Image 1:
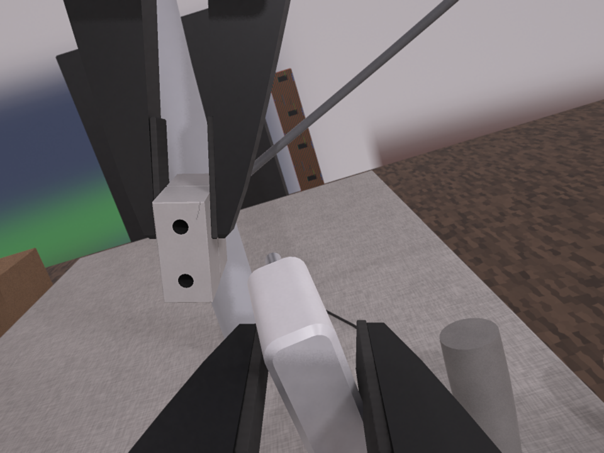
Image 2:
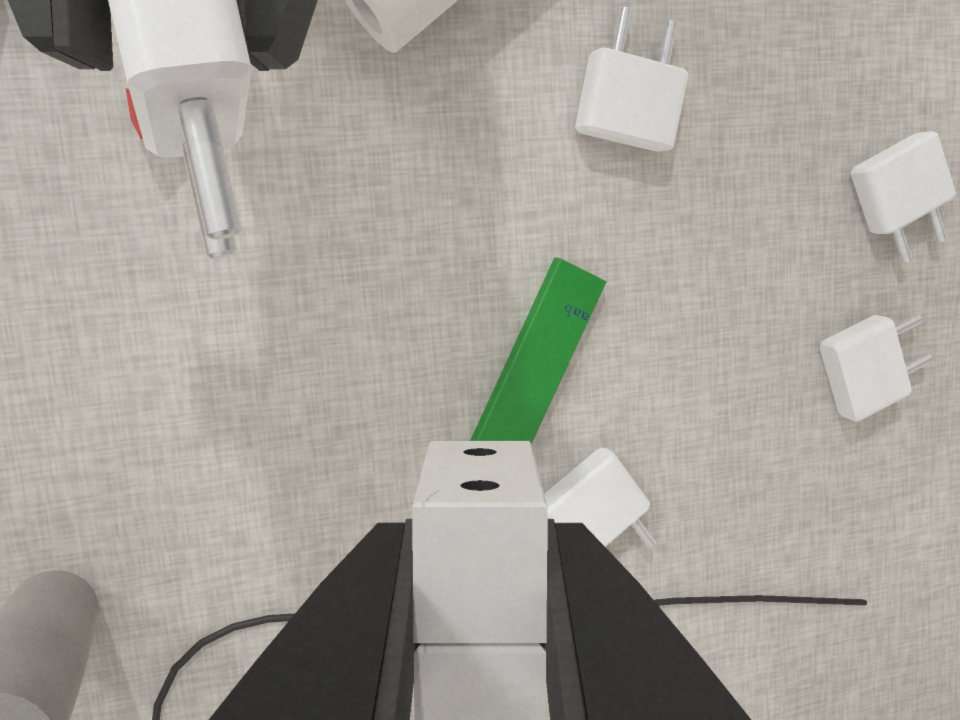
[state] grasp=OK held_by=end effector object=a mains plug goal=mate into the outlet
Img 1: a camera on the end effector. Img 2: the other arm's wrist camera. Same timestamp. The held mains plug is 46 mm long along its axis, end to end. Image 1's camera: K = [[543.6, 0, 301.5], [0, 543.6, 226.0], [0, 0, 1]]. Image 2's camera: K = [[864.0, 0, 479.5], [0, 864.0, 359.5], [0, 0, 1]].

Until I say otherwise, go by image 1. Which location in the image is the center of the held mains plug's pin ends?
(284, 287)

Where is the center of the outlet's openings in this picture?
(183, 254)

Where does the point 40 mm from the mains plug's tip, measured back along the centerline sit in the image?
(318, 387)

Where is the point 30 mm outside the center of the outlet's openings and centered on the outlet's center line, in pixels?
(159, 297)

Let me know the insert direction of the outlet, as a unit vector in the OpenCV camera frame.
[0.01, -0.34, 0.94]

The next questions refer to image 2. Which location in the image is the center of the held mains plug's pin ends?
(223, 247)

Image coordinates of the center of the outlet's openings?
(479, 467)

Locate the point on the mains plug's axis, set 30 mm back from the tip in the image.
(172, 24)

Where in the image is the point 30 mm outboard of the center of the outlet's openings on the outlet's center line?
(479, 254)

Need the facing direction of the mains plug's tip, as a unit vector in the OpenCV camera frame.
[0.21, 0.98, 0.05]

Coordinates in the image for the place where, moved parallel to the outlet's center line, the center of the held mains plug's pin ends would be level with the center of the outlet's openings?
(232, 472)

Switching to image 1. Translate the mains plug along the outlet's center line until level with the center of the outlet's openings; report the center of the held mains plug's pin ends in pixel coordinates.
(288, 244)

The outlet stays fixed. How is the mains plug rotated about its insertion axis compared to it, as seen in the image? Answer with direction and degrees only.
counterclockwise 18 degrees

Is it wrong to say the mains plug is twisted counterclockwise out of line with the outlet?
No

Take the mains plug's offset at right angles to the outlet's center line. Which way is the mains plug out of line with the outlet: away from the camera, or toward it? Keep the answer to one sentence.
It is out of line toward the camera.

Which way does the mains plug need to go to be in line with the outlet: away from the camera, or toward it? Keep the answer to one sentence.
It needs to go away from the camera.

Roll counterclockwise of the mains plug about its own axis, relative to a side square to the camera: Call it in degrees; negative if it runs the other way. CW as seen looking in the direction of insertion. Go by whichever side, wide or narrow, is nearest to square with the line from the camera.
+3

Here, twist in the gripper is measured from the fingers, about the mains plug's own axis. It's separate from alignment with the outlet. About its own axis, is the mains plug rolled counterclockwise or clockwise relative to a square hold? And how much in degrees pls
Counterclockwise, 18°

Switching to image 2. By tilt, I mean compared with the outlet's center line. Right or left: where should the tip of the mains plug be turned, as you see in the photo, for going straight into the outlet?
left
